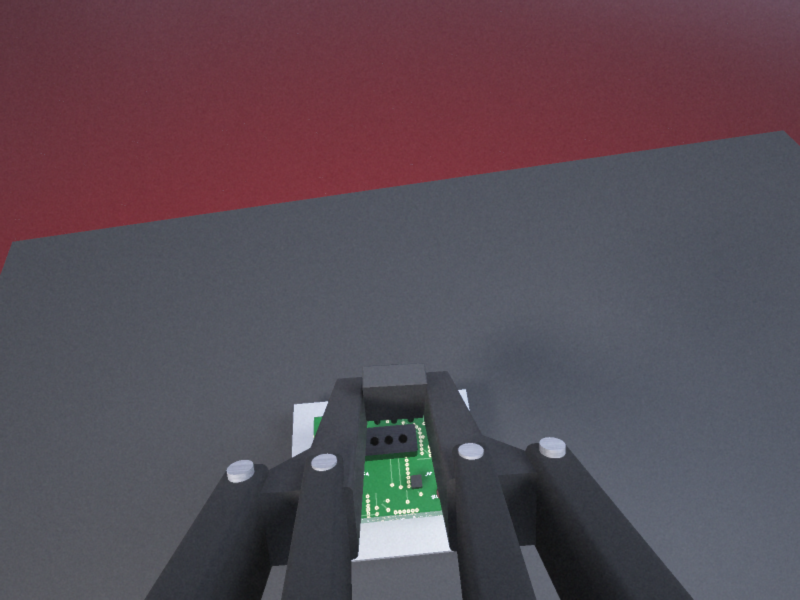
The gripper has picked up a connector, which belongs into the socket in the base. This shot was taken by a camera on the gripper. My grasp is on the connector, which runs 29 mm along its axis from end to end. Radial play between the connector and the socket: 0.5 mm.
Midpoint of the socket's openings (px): (388, 439)
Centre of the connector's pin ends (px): (394, 420)
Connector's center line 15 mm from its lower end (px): (394, 398)
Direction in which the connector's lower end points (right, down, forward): [-0.01, 0.63, 0.78]
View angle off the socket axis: 15 degrees

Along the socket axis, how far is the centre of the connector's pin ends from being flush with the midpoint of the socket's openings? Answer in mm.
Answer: Unclear from nearly end-on: roughly 23 to 41 mm. A look from the side would help.
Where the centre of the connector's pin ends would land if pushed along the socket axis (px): (395, 442)
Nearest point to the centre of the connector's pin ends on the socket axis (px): (386, 417)

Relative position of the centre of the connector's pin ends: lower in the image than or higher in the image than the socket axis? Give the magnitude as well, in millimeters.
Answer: 1 mm lower

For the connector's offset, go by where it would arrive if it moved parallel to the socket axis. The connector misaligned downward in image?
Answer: Yes

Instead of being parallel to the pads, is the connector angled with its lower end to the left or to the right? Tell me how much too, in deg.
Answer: 2 degrees left

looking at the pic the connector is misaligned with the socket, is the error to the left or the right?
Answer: to the right

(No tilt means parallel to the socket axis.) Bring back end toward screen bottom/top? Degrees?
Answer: Toward screen bottom, 6°

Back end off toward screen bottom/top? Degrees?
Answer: Toward screen top, 6°
